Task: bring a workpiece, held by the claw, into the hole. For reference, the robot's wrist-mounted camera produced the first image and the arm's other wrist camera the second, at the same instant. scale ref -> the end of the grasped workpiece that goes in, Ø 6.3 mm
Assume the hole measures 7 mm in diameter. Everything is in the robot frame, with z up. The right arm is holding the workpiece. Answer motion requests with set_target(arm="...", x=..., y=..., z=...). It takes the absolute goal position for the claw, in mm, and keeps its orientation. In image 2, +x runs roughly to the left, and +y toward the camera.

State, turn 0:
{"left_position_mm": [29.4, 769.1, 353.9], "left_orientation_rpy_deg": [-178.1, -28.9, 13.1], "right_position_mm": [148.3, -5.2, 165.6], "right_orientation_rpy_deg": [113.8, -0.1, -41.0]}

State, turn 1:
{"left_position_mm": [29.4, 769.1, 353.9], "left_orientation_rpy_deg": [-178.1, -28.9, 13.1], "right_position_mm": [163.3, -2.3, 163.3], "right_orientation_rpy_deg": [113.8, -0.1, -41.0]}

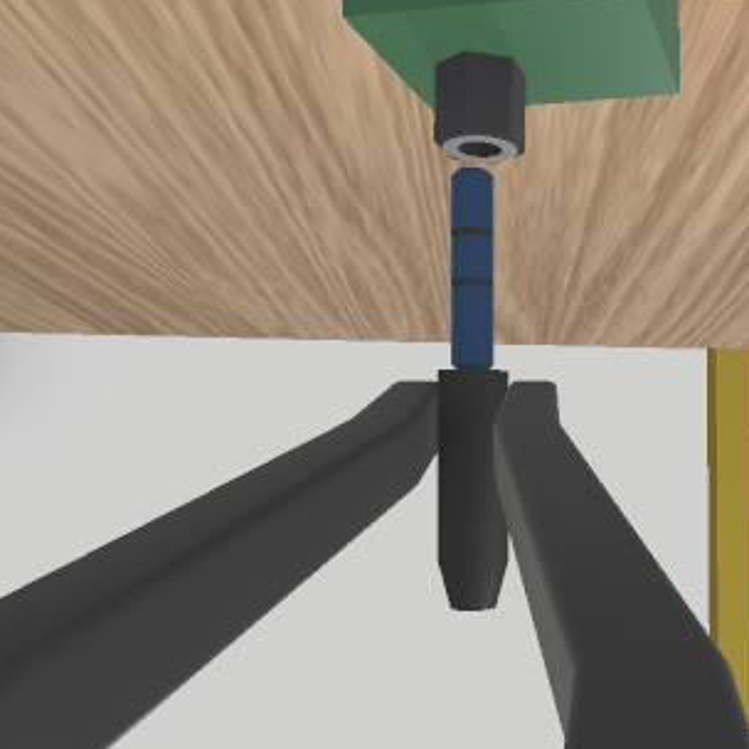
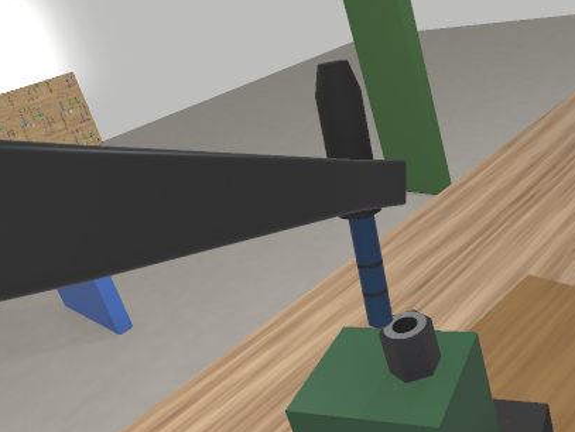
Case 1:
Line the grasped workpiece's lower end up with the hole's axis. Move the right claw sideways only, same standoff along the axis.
set_target(arm="right", x=157.7, y=-8.4, z=163.3)
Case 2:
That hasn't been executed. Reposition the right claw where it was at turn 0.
set_target(arm="right", x=148.3, y=-5.2, z=165.6)
